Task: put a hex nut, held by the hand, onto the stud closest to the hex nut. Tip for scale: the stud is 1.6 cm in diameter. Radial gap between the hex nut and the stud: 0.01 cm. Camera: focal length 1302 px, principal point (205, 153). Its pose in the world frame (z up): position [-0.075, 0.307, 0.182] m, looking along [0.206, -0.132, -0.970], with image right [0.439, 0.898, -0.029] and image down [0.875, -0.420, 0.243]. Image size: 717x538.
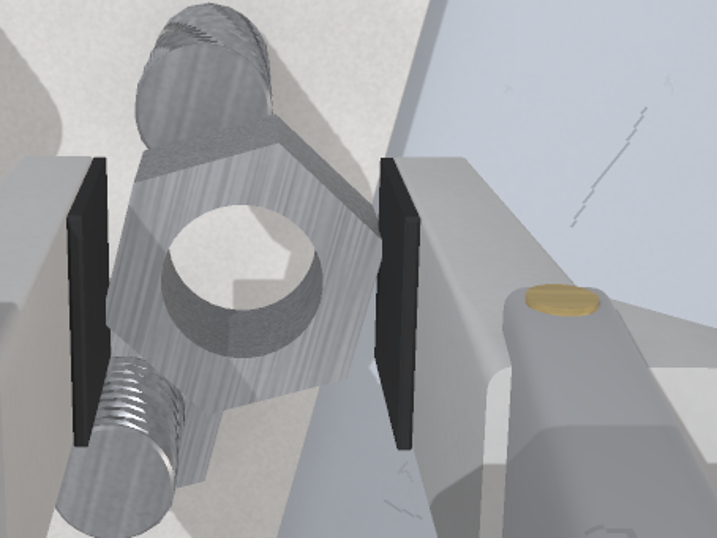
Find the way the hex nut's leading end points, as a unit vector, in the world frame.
[0.00, 0.00, -1.00]

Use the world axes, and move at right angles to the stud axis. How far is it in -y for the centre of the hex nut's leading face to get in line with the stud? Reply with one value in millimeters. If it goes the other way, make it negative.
-1.8

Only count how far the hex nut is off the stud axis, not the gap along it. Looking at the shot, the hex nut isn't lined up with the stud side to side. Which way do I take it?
Left

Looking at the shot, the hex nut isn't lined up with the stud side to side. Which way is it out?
Right

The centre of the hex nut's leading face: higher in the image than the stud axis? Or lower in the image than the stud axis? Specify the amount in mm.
Lower, 13.3 mm
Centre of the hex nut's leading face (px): (242, 240)
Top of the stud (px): (203, 112)
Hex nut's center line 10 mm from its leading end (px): (242, 270)
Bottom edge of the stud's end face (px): (203, 174)
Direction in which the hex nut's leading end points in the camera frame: [0.03, -0.24, 0.97]
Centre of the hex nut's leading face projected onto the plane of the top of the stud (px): (242, 225)
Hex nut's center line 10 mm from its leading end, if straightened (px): (242, 270)
